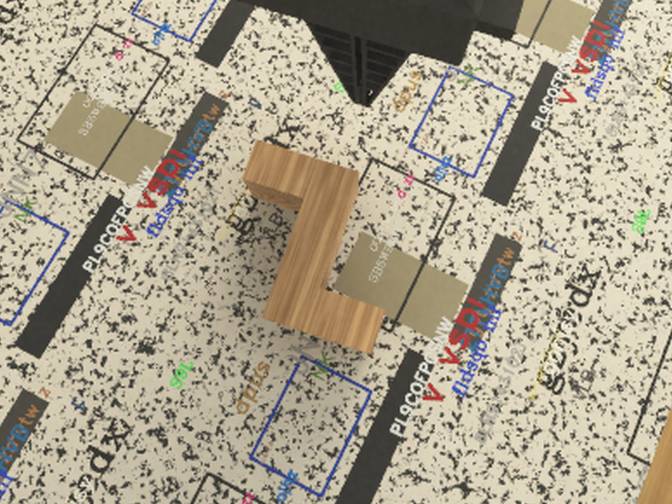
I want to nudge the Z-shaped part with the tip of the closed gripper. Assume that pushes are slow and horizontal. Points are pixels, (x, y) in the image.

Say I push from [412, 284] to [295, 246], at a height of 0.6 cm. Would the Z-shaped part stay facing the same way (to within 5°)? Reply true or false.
true
